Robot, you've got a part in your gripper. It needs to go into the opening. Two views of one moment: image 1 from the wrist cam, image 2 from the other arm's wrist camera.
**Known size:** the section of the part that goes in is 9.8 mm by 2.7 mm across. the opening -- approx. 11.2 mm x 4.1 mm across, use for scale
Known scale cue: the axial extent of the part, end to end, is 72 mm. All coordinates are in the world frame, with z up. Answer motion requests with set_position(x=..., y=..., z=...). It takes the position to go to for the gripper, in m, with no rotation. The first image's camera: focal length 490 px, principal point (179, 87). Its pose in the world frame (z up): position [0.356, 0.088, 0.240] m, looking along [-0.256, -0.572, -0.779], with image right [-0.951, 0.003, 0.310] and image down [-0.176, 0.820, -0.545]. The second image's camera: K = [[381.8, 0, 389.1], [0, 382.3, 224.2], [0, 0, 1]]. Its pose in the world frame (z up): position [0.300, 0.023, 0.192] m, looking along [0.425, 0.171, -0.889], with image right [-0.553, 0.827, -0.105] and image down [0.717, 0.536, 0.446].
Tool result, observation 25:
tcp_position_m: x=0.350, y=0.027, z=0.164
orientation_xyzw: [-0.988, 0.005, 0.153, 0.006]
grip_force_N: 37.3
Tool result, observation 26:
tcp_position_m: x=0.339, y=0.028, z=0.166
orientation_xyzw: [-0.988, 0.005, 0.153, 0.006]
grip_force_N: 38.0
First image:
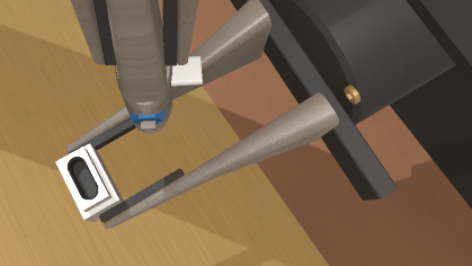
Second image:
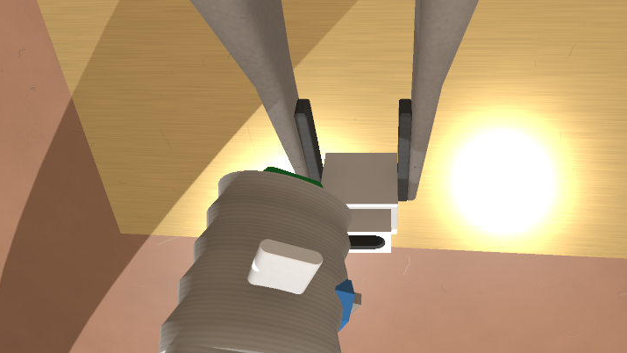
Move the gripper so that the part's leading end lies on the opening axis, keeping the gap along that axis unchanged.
set_position(x=0.354, y=0.047, z=0.155)
